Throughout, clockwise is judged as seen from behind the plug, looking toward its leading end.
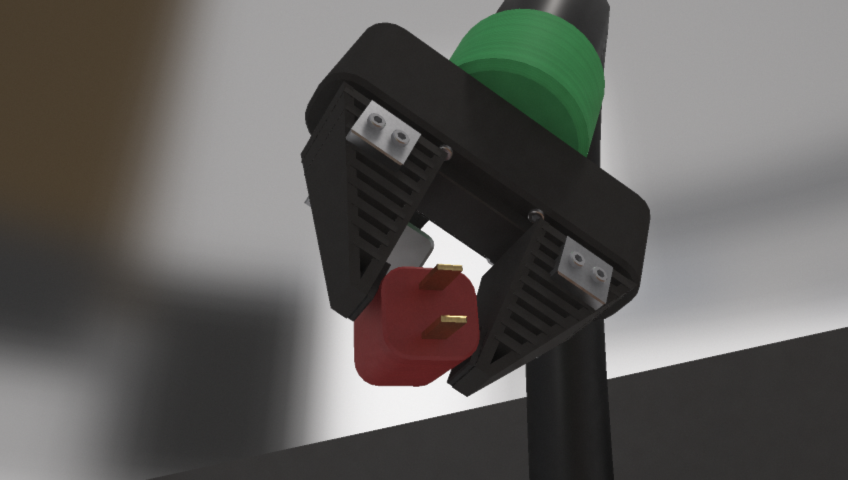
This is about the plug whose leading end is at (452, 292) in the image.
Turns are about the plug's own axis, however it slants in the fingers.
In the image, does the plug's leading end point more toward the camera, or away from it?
toward
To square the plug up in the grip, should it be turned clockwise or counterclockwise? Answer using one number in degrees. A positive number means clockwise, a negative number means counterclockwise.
-31.0
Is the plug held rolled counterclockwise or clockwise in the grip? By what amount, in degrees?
31.0° clockwise
